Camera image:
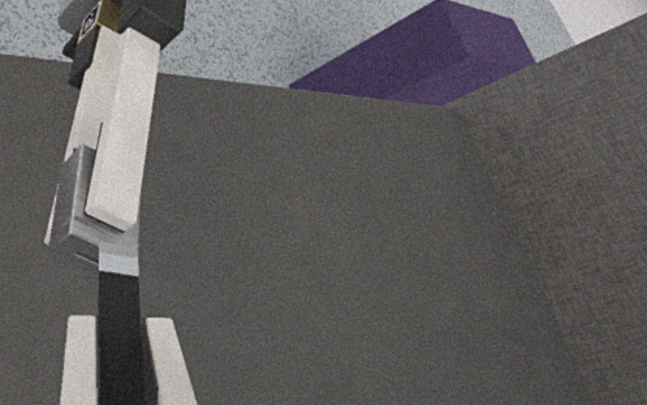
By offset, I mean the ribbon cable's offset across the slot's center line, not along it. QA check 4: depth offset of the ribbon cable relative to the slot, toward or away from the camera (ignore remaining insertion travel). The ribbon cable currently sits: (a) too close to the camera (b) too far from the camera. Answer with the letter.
a
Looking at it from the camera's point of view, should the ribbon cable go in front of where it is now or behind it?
behind
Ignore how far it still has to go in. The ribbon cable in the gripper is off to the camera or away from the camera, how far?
To the camera, 12 mm.
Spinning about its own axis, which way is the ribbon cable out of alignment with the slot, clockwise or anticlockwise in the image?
It's out anticlockwise.
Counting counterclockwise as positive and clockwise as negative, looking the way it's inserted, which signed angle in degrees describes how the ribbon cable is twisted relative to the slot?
20°
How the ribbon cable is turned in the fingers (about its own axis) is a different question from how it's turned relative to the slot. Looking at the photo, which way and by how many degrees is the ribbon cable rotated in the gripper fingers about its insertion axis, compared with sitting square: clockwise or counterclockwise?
clockwise, 11°
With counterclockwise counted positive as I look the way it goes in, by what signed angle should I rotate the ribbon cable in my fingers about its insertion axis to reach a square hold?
11°
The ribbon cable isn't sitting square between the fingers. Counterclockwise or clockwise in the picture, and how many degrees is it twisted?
Clockwise, 11°
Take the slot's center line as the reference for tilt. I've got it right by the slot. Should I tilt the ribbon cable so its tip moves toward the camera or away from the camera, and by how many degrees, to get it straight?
Tip toward the camera, 6°
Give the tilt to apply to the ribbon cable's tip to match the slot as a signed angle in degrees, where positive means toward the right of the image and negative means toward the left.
+3°
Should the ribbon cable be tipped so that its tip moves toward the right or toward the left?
Its tip should move toward the right.
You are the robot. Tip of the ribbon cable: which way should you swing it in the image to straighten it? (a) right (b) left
a
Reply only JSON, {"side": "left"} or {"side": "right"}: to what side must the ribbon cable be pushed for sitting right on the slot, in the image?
{"side": "left"}
